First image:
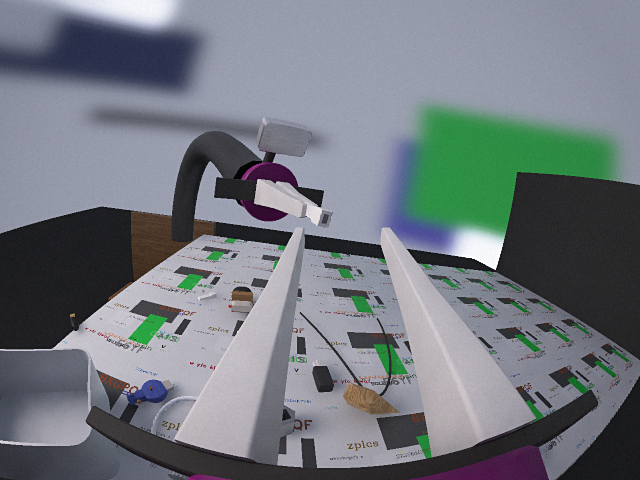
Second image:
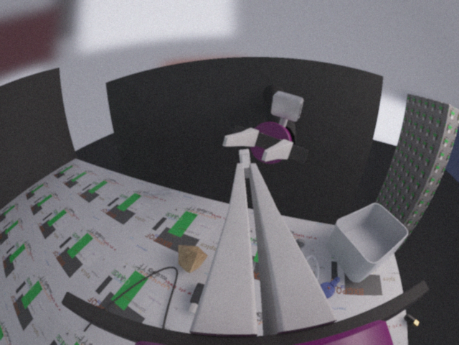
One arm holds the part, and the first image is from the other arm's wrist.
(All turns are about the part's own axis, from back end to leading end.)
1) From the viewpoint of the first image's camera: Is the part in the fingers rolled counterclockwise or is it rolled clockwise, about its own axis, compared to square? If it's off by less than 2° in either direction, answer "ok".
clockwise
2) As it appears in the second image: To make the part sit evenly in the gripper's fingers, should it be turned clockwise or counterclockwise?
clockwise
